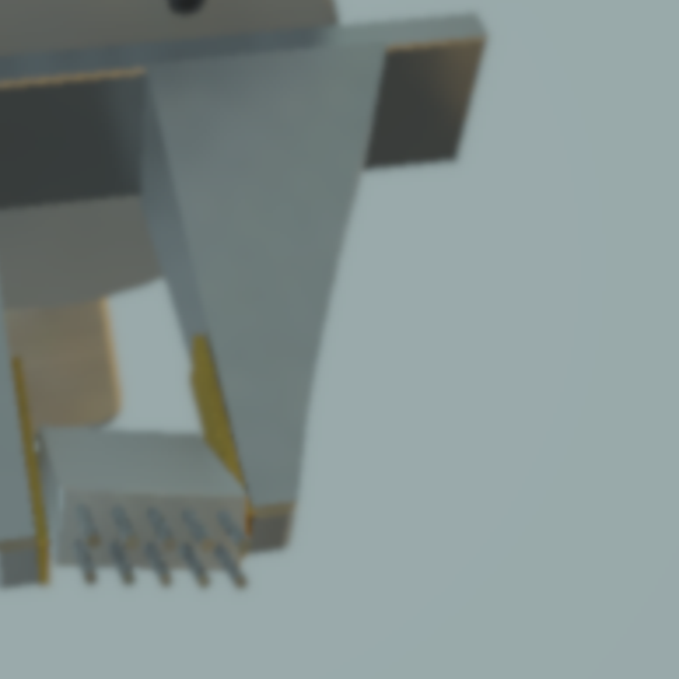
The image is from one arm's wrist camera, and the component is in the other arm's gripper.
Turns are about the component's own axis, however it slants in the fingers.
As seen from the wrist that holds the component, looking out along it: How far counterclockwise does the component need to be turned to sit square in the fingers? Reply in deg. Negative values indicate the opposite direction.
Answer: -10.0
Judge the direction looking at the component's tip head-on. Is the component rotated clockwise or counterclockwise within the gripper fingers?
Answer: Clockwise
